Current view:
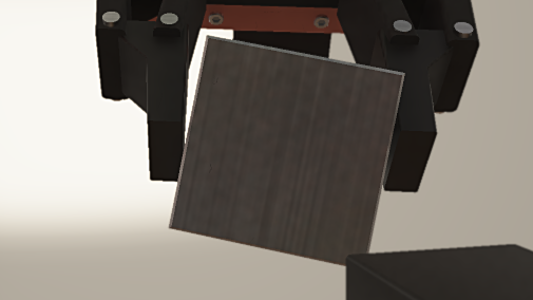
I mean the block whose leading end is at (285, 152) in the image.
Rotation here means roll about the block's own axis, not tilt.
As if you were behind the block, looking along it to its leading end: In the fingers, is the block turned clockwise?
No

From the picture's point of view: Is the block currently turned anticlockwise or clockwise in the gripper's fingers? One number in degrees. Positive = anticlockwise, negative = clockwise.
-9
